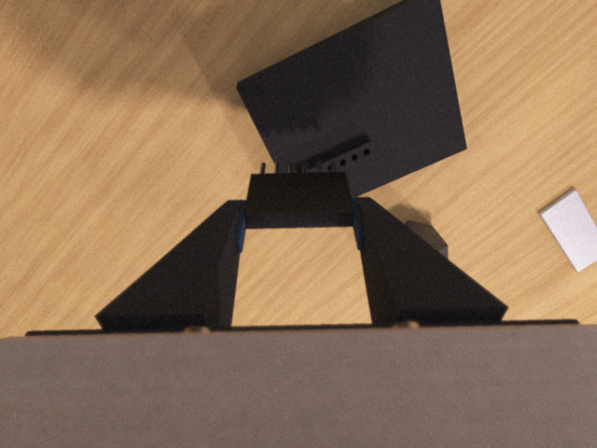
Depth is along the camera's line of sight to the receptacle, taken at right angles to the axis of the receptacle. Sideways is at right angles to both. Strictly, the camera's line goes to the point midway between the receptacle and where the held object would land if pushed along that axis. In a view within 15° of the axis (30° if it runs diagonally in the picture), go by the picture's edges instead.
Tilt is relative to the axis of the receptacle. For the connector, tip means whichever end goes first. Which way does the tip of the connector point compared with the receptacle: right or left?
Right
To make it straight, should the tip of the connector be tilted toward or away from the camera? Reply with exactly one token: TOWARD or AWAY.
AWAY
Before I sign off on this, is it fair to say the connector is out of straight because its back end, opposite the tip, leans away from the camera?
Yes
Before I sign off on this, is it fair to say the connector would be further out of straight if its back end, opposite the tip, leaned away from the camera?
Yes
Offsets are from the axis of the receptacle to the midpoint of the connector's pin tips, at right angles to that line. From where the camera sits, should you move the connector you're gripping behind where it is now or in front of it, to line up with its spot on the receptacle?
Behind
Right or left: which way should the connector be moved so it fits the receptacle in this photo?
right
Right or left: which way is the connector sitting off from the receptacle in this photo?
left
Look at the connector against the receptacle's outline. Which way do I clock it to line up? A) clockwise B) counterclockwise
B
